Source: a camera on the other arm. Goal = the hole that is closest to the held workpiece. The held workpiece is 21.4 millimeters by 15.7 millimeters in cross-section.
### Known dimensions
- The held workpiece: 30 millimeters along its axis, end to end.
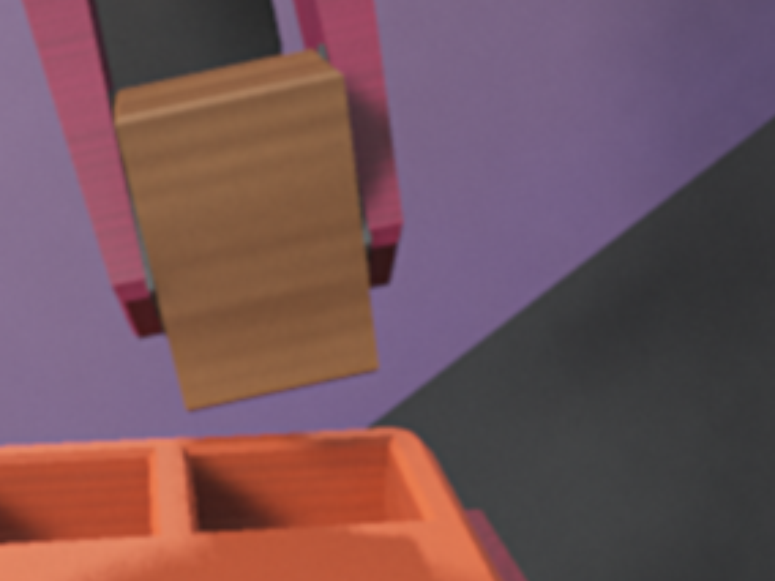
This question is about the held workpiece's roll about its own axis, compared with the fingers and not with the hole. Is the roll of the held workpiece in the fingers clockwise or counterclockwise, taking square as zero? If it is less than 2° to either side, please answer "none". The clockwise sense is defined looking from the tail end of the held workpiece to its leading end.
none
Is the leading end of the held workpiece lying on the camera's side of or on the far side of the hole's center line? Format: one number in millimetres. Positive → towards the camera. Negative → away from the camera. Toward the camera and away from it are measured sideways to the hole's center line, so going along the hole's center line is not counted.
-3
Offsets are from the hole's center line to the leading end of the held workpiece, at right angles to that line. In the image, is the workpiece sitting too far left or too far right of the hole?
Left
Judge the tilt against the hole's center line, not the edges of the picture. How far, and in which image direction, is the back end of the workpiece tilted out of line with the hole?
10.3° to the left
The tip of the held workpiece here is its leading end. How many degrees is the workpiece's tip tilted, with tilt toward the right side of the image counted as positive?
10.3°
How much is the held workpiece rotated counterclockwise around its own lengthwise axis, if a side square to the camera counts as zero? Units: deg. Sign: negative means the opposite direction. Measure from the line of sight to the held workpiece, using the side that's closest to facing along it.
+2.7
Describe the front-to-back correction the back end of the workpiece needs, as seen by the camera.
Leaning away from the camera
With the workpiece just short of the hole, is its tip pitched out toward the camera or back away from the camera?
Back away from the camera
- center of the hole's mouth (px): (301, 480)
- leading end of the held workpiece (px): (274, 365)
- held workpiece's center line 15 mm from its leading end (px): (249, 234)
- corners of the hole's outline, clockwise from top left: (189, 448), (389, 438), (427, 516), (198, 529)
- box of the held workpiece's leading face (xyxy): [184, 324, 374, 411]
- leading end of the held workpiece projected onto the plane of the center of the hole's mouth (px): (273, 469)
